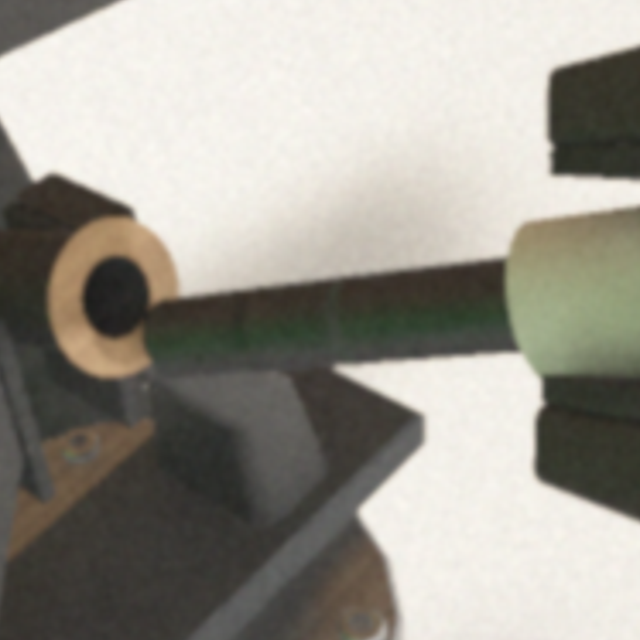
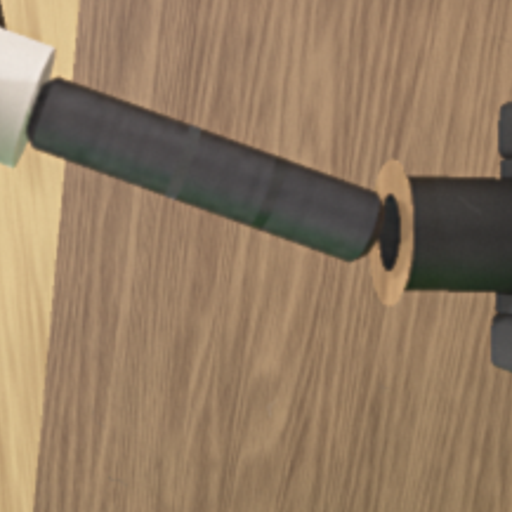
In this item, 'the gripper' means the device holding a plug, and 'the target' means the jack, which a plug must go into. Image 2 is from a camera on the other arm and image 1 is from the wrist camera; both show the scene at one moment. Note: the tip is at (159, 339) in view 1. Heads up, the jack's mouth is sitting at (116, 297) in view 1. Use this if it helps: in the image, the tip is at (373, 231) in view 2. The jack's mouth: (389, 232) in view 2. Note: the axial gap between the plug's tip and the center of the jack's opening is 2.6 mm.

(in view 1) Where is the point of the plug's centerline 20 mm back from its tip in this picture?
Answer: (395, 316)
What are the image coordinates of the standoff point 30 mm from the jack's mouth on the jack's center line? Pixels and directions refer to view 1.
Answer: (412, 330)
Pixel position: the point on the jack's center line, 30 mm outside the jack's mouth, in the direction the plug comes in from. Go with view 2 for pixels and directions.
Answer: (48, 223)
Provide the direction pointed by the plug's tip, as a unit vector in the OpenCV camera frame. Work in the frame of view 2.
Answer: [0.94, 0.34, 0.02]
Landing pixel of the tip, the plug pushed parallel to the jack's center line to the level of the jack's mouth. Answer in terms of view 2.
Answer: (404, 231)
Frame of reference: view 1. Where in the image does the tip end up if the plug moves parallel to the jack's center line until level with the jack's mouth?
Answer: (139, 336)
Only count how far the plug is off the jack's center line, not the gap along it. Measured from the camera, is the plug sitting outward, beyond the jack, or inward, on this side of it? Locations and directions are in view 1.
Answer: Outward
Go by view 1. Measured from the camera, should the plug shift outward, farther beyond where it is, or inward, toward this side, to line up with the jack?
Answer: Inward
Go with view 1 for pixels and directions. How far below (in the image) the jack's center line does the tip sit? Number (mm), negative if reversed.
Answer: +2.9
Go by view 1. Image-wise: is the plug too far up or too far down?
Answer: Too far down
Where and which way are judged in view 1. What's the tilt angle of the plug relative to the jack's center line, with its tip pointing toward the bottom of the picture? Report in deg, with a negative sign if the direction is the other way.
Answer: +11
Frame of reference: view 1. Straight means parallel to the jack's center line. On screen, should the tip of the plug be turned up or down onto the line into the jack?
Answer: up
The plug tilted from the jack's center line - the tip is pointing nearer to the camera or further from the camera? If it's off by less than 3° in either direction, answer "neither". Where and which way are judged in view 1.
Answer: nearer
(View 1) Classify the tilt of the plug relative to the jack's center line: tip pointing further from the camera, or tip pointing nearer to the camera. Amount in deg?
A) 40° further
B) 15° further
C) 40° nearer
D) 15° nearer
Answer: D
